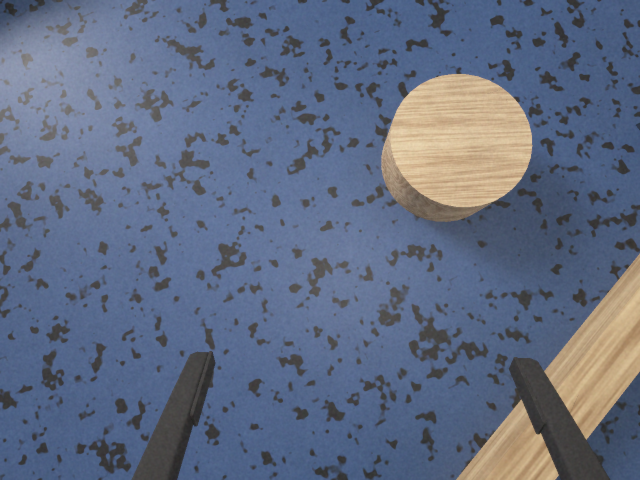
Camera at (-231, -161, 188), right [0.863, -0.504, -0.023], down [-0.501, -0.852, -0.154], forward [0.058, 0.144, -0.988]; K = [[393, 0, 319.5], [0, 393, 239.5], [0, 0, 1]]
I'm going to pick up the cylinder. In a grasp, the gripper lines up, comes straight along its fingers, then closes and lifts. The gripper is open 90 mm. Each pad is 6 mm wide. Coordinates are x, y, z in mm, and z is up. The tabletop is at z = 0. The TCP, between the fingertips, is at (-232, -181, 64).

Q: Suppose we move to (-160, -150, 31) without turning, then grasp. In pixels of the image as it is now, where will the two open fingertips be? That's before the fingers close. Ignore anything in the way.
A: (353, 187) and (576, 189)

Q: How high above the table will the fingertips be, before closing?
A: 31 mm

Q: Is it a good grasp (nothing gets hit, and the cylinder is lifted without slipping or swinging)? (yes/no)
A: no
